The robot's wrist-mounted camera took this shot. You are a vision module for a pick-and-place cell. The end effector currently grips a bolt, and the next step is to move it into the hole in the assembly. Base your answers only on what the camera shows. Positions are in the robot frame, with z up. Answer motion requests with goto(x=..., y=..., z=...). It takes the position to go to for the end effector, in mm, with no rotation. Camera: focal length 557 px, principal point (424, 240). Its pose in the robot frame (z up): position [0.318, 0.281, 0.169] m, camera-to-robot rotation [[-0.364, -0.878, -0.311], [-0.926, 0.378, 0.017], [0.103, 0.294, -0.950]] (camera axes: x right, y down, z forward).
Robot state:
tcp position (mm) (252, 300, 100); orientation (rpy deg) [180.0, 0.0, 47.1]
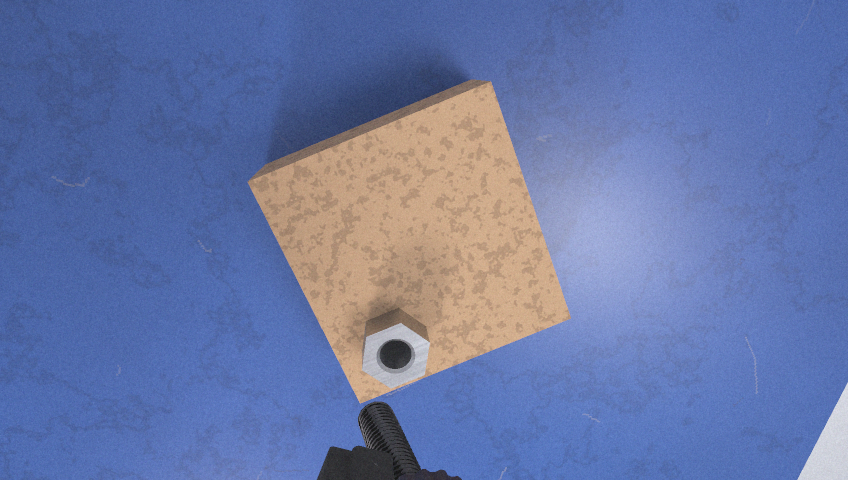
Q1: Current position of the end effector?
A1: (252, 300, 100)
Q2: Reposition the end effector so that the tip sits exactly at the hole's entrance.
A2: goto(x=248, y=295, z=70)
